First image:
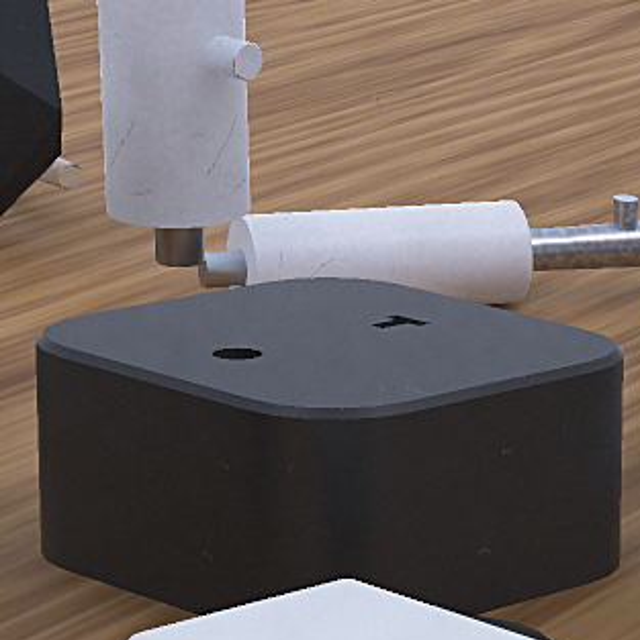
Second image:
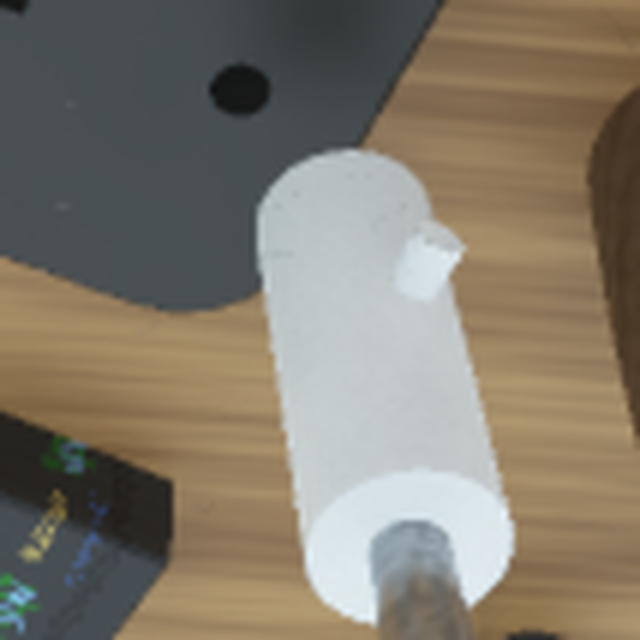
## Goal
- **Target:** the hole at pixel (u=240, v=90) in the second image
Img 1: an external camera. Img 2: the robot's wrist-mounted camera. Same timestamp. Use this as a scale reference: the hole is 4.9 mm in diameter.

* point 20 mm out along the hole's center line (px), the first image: [234, 151]
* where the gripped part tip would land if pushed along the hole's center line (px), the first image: [182, 367]
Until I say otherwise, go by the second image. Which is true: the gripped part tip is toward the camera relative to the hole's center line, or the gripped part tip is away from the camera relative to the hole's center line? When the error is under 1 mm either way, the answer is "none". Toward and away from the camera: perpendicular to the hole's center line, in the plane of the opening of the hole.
away
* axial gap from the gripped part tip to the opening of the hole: 10 mm
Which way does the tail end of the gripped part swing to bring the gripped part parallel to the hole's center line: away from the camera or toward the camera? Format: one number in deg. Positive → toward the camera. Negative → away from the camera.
-0.5
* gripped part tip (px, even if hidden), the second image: [336, 189]
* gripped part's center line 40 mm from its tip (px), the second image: [406, 533]
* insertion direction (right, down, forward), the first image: [-0.04, 0.96, 0.28]
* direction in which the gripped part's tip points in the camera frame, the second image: [-0.10, -0.67, 0.74]
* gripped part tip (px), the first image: [180, 261]
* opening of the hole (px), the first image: [237, 353]
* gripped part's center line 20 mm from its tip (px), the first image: [173, 54]
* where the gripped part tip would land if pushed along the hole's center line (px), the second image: [330, 115]
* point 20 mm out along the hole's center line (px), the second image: [243, 236]
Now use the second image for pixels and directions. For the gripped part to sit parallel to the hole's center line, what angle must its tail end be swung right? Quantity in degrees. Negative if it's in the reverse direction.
-4.0
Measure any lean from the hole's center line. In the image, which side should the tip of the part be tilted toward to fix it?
Right
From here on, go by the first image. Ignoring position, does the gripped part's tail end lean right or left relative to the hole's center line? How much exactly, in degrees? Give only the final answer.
left, 1.1°
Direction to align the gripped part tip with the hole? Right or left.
right
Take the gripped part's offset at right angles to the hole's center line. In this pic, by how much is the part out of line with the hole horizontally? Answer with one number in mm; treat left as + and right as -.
+5 mm
